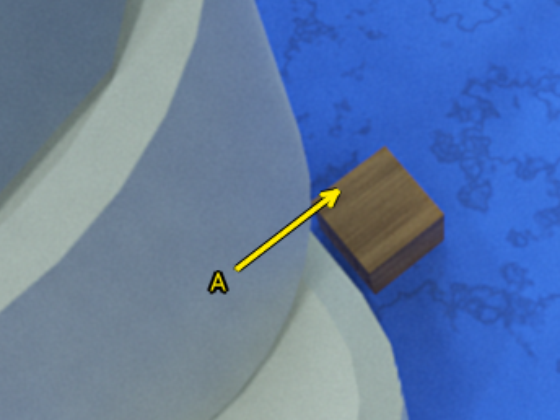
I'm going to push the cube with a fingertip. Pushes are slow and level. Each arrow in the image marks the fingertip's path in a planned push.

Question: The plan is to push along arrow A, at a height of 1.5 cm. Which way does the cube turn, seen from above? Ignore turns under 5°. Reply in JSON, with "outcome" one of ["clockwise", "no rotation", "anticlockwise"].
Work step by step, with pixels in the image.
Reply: The push goes from (237, 268) to (336, 192).
In the image, it goes mostly right.
The center of mass is at (380, 221). Projected to the push's height, it's at (378, 215).
The push's line passes above the center of mass.
Pushing right, above the center of mass, turns it clockwise.
Answer: {"outcome": "clockwise"}
